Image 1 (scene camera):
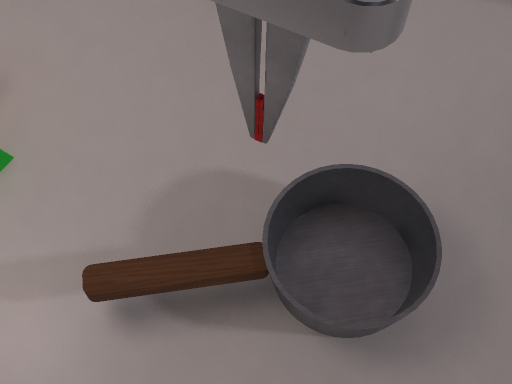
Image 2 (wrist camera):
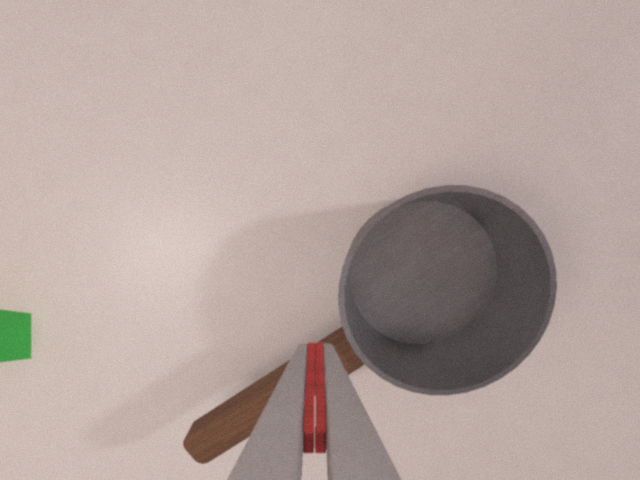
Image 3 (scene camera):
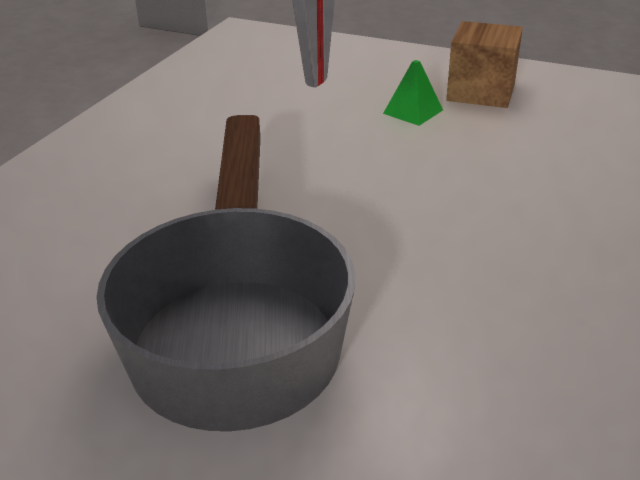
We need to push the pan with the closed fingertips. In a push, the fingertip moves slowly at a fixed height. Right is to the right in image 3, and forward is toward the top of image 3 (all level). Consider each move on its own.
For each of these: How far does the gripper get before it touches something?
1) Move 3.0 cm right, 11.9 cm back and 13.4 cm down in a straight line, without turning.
About 9.9 cm
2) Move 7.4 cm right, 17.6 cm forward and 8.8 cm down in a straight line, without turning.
All the way
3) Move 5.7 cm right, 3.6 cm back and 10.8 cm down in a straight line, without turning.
All the way
